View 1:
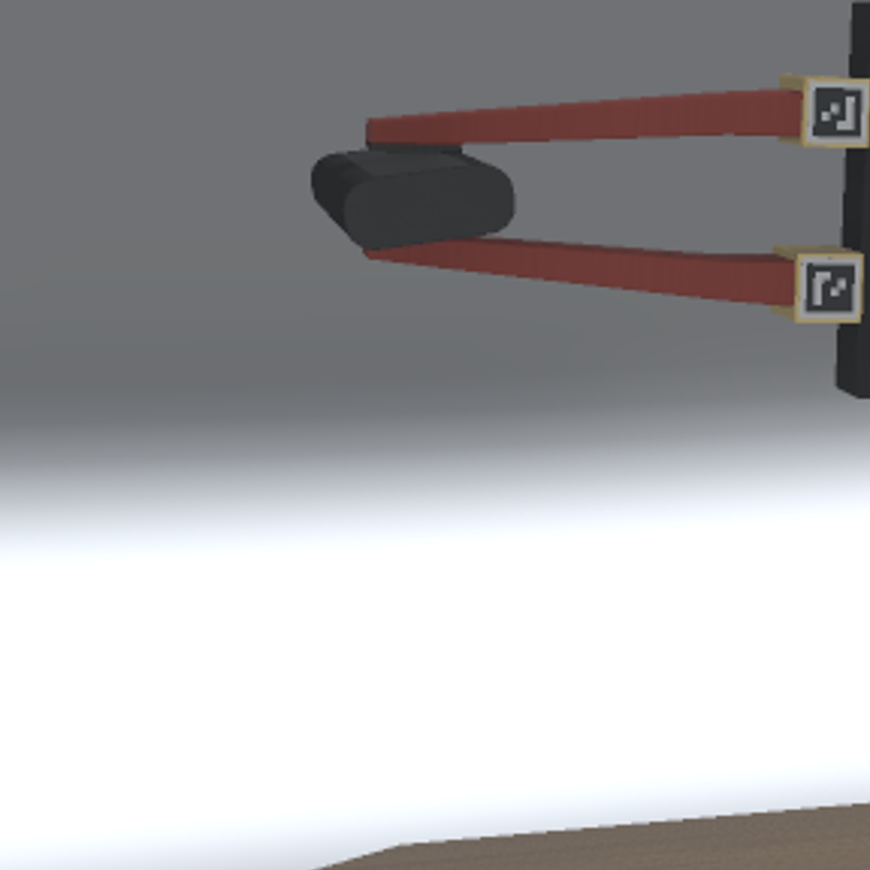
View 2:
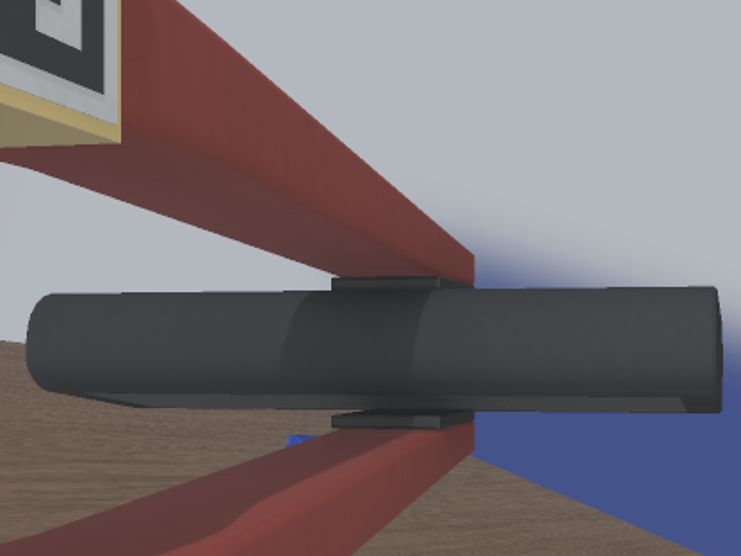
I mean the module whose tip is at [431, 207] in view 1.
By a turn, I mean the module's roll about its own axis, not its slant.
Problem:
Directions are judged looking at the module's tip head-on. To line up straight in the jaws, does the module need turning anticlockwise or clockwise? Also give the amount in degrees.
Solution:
9° clockwise

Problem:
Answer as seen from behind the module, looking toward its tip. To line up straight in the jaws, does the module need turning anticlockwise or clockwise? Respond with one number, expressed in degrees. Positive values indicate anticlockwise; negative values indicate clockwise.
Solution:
9

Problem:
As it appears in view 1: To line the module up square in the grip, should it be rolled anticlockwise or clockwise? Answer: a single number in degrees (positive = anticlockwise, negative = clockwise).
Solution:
-9

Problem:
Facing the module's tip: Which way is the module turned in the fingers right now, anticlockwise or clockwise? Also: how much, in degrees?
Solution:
9° anticlockwise
